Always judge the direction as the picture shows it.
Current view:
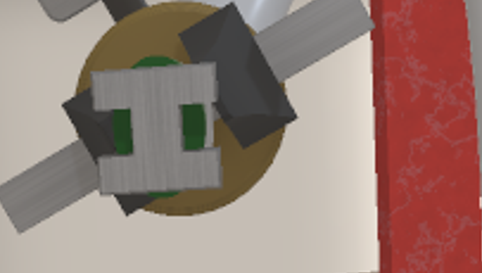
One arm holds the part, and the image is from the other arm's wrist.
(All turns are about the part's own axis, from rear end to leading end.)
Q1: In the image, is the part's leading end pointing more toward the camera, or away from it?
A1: Toward
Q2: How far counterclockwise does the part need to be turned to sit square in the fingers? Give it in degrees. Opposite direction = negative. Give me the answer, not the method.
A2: 26
